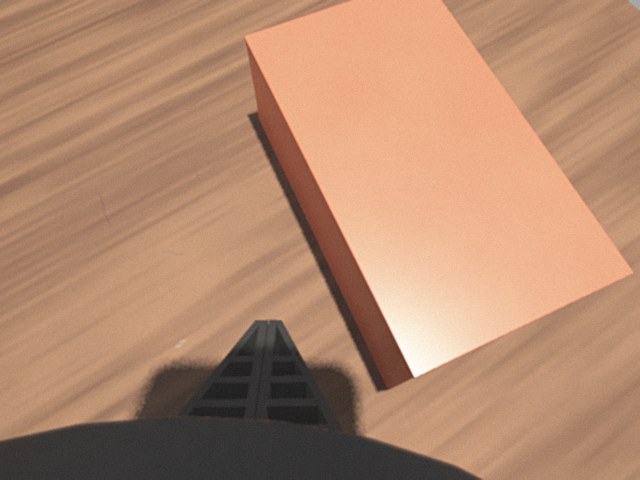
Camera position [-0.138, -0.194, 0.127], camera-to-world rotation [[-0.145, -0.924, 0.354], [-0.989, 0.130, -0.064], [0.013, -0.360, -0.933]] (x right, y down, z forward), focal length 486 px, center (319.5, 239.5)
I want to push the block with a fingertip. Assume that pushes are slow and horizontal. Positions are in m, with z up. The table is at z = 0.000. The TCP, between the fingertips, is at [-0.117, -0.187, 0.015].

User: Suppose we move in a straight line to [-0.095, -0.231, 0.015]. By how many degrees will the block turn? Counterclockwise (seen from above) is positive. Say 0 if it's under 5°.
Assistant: 25

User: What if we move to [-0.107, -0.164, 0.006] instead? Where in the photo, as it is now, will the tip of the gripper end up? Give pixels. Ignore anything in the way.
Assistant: [179, 313]
